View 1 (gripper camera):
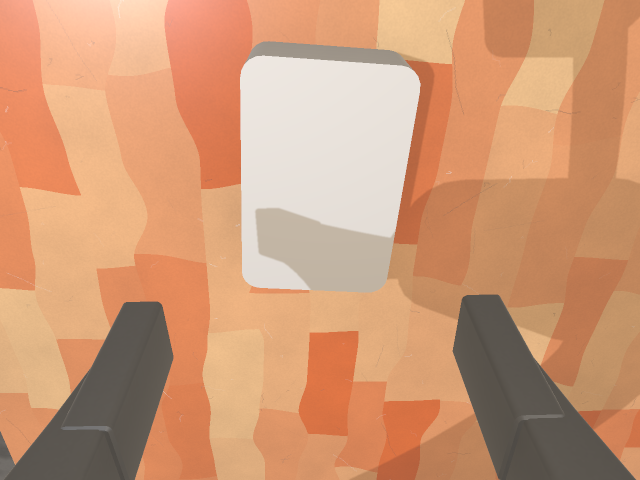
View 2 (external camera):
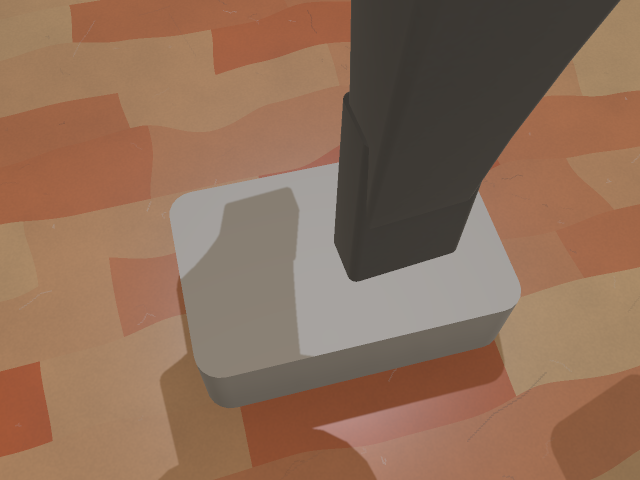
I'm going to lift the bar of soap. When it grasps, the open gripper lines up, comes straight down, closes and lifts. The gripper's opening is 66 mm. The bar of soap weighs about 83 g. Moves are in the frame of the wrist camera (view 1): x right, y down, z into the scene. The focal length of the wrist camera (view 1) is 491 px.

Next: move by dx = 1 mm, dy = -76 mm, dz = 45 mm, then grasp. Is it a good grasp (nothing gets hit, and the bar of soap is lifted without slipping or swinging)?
Yes.

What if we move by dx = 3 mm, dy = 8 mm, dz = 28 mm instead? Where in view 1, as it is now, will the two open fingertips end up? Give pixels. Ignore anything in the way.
(207, 340) and (438, 335)
